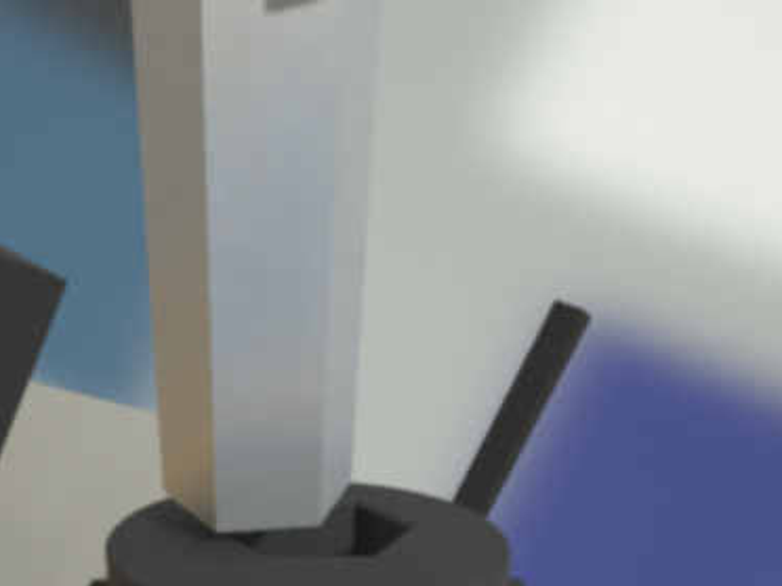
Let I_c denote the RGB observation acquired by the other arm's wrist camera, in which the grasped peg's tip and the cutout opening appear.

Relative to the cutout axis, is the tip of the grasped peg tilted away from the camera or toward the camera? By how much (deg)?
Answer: away, 13°
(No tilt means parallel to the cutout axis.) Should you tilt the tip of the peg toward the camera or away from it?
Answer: toward
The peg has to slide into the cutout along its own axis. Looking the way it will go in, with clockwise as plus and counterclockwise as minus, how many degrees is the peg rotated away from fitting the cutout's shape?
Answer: -7°
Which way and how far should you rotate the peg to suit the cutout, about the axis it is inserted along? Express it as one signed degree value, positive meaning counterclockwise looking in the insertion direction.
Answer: -7°
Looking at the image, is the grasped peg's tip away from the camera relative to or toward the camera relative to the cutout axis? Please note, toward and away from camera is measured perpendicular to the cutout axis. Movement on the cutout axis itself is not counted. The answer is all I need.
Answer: away
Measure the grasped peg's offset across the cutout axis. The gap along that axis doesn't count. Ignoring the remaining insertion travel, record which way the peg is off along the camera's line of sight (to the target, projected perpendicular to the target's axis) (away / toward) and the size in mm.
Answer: Away, 2 mm
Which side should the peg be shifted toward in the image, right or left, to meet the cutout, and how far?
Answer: Right, 12 mm
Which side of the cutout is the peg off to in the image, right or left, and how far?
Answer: Left, 12 mm
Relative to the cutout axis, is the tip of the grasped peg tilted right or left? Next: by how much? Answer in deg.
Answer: left, 1°
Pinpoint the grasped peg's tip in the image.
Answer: [258, 490]
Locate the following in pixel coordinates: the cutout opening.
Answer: [314, 525]
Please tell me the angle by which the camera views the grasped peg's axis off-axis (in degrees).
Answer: 60°
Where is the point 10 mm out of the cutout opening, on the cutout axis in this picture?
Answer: [314, 480]
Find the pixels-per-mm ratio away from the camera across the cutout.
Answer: 1.5
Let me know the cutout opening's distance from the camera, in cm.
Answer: 18.8 cm
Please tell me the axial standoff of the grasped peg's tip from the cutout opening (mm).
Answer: 7 mm
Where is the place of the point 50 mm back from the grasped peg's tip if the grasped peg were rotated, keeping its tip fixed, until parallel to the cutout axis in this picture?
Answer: [256, 252]
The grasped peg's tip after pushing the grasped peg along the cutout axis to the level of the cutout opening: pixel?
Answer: [258, 521]
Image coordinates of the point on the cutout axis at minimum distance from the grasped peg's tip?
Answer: [314, 493]
